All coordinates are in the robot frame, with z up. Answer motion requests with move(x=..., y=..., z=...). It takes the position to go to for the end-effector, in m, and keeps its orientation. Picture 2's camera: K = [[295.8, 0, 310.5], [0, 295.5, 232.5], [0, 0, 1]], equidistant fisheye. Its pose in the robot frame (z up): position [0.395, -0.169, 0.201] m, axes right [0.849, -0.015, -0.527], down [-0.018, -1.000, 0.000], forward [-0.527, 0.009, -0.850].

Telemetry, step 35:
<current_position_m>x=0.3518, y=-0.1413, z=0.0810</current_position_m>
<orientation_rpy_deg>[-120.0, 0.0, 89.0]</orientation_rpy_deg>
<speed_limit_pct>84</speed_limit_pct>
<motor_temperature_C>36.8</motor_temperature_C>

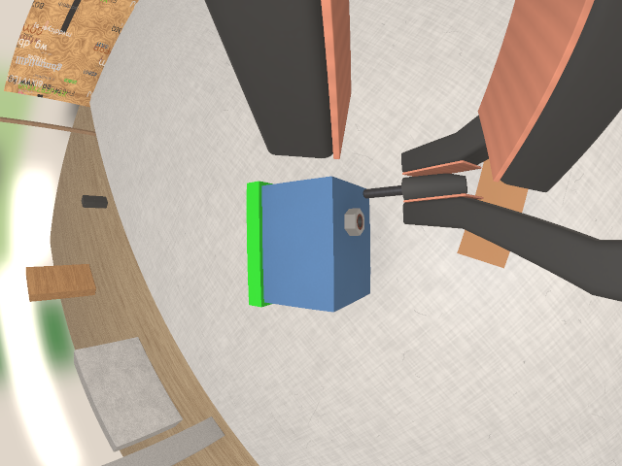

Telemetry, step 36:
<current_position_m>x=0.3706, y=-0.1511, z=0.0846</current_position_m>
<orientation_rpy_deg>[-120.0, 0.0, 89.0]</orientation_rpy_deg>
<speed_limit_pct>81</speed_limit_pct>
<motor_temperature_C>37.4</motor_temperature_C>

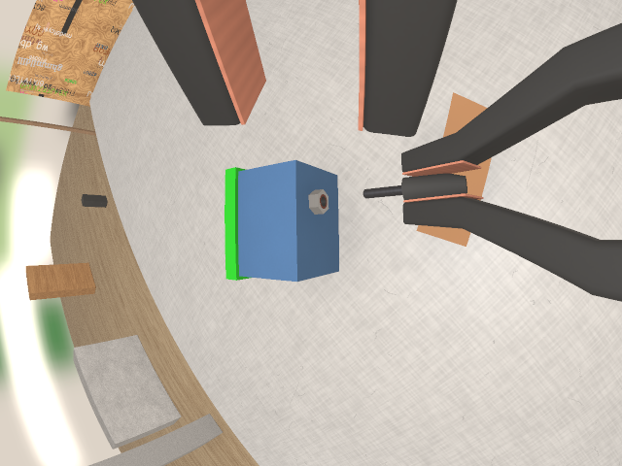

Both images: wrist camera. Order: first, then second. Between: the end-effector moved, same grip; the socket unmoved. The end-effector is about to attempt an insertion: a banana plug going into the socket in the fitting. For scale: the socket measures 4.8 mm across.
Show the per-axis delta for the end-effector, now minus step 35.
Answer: x=0.0188, y=-0.0098, z=0.0036
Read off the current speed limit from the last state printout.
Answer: 81%
